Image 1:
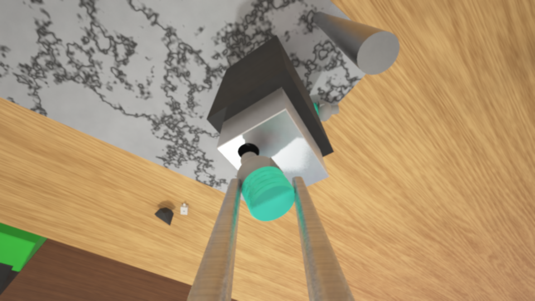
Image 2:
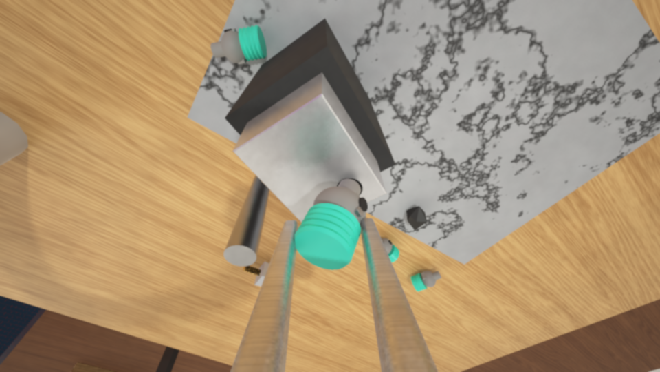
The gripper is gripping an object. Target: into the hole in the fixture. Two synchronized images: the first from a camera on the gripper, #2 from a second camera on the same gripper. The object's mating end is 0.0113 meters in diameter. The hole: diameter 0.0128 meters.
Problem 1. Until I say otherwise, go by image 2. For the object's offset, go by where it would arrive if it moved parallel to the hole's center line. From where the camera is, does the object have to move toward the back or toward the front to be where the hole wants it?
back
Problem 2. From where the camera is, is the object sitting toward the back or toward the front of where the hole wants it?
front
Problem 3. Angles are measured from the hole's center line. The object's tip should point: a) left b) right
a
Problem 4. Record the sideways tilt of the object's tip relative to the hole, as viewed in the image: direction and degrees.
Right, 21°
